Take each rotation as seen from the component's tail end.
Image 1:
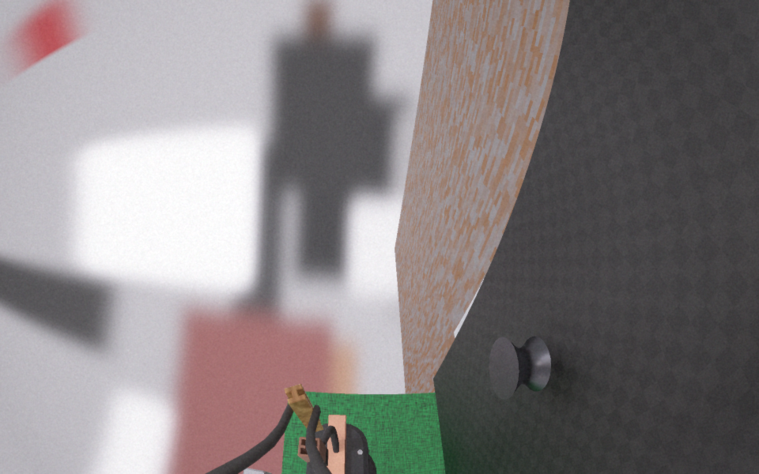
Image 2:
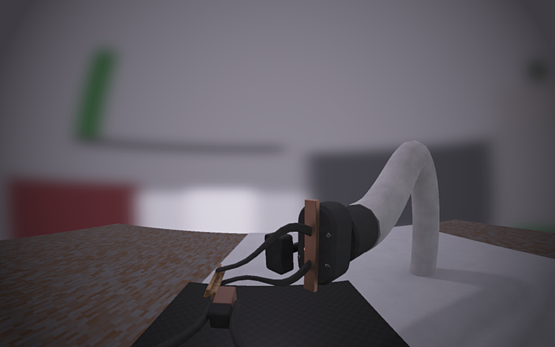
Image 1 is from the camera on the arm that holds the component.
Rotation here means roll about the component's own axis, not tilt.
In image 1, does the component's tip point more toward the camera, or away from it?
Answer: away

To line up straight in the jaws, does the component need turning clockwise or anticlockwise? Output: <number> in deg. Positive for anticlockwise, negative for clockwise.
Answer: -23

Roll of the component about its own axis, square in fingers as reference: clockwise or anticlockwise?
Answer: anticlockwise
